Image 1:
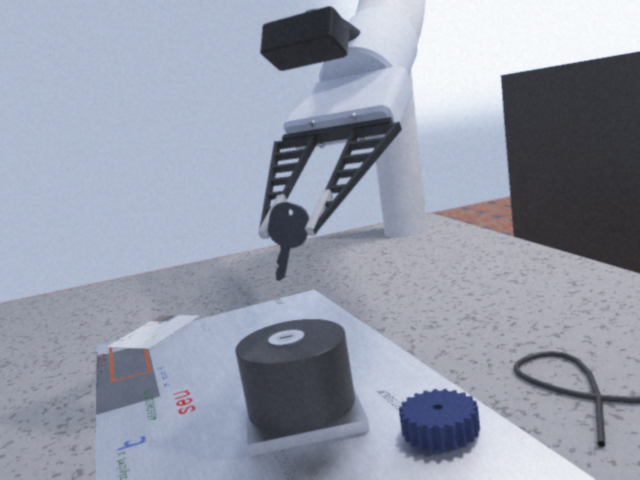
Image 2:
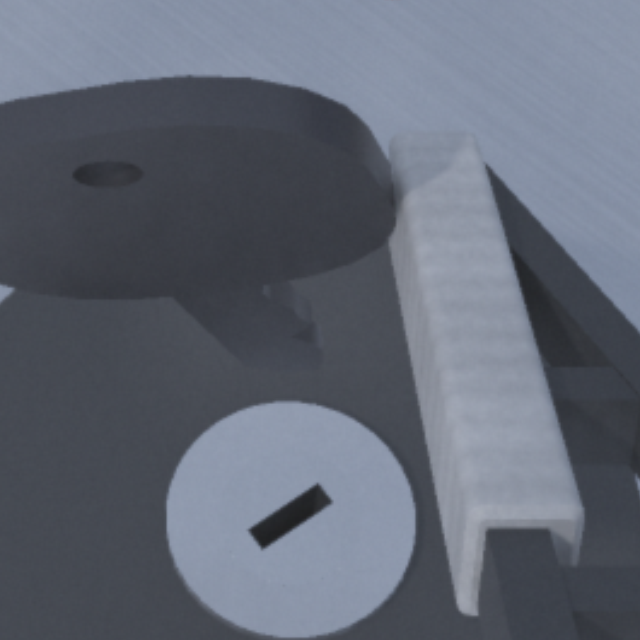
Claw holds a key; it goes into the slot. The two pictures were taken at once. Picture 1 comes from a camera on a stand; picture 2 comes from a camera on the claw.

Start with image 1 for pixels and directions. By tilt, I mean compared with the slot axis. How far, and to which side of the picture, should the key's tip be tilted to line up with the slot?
19° to the right
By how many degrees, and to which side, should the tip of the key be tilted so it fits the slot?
19° to the right
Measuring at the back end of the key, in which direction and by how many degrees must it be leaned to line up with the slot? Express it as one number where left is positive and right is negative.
+19°
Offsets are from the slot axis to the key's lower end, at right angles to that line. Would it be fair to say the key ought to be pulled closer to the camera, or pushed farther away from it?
pulled
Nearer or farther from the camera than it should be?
farther
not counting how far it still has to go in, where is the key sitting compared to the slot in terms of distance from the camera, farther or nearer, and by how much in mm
farther, 1.0 mm
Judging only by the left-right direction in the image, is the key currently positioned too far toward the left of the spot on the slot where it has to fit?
No
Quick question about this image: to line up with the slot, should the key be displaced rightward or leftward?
It should be displaced leftward.
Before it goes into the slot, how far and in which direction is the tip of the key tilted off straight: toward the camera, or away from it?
2° away from the camera
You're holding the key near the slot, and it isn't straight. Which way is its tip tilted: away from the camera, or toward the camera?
away
